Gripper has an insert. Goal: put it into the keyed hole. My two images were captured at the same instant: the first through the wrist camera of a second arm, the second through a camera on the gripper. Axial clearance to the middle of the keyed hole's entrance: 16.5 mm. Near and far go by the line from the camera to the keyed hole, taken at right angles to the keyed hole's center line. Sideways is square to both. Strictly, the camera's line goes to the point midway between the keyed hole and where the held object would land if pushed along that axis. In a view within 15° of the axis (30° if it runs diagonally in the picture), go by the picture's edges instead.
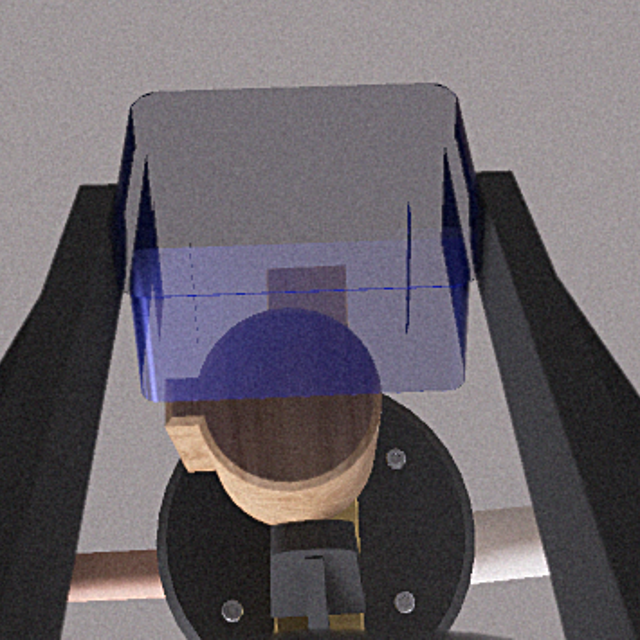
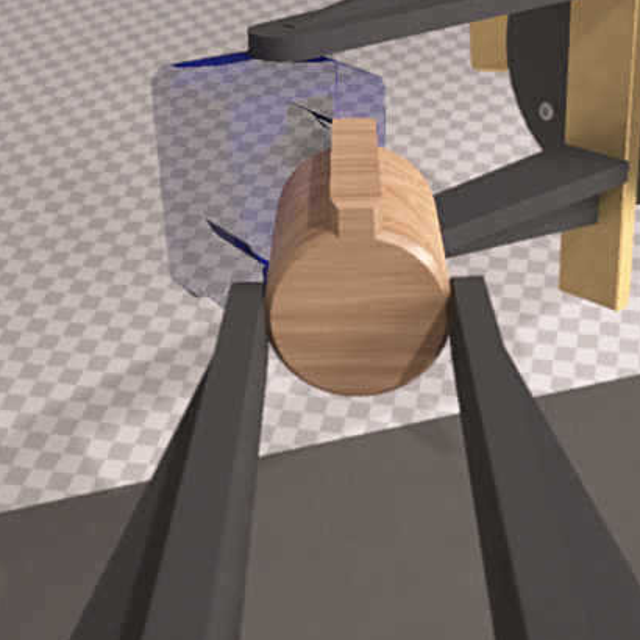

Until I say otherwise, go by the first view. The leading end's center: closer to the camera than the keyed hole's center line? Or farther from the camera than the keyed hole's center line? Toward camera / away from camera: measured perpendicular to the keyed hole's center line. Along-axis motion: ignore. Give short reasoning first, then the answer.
The first view: leading end at (288, 395), keyed hole at (301, 315)
The second view: leading end at (356, 217), keyed hole at (314, 200)
Let g be the gap along the axis, d the offset away from the first view's camera, and s the offset to the right in the first view
s ≈ -2.3 mm
In the first view it looks 11.6 mm out along the axis: 0.77 g - 0.63 d = 11.6
In the second view it looks -0.8 mm across the axis (down is positive): 0.58 d + 0.81 s = -0.8
Solving: g = 16.6 mm, d = 1.8 mm
Answer: farther

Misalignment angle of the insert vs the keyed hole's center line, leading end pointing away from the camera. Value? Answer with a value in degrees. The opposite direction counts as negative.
-34
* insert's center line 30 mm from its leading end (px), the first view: (293, 437)
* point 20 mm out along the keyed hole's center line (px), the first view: (305, 421)
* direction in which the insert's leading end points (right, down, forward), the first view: [0.01, -0.39, -0.92]
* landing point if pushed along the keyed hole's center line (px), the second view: (305, 190)
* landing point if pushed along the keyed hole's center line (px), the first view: (284, 307)

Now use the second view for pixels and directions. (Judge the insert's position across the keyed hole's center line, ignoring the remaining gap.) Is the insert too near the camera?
Yes

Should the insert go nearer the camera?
No
